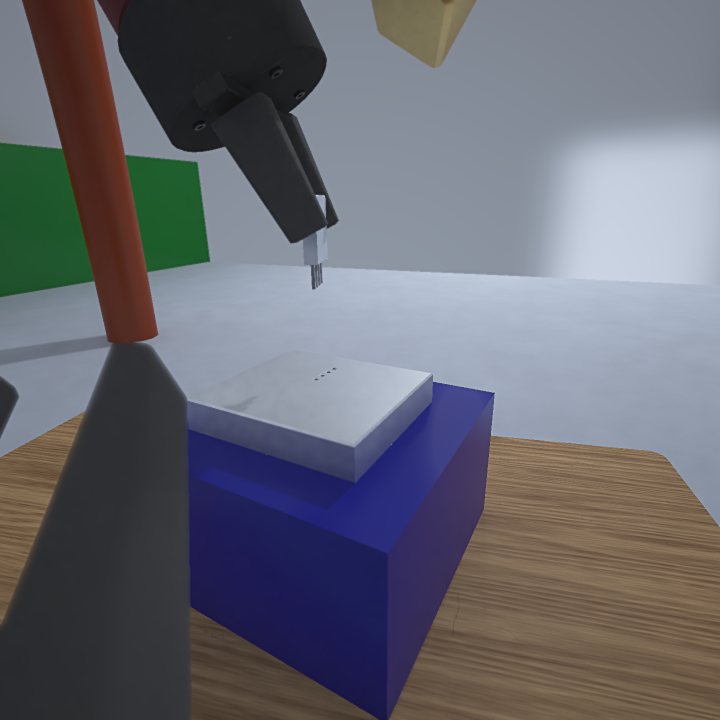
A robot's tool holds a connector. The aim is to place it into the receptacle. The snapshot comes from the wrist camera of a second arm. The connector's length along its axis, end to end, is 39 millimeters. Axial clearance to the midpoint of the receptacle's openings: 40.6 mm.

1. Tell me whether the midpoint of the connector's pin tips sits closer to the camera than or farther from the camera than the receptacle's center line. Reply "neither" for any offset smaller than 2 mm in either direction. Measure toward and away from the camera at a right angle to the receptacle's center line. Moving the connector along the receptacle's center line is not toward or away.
Farther
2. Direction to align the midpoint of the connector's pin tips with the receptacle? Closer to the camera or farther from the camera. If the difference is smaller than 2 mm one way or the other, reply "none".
Closer
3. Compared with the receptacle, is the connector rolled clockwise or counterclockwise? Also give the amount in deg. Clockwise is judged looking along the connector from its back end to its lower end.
22° counterclockwise
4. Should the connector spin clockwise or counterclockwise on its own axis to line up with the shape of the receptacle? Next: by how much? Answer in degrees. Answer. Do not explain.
22° clockwise
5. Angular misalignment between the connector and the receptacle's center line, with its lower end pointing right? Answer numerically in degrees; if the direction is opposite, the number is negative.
0
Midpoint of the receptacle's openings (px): (325, 373)
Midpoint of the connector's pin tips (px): (317, 286)
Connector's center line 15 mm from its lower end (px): (316, 252)
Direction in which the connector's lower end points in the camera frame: [0.02, 0.94, 0.34]
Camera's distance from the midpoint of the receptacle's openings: 21.0 cm
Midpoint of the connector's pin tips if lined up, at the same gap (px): (321, 288)
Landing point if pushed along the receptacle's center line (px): (321, 369)
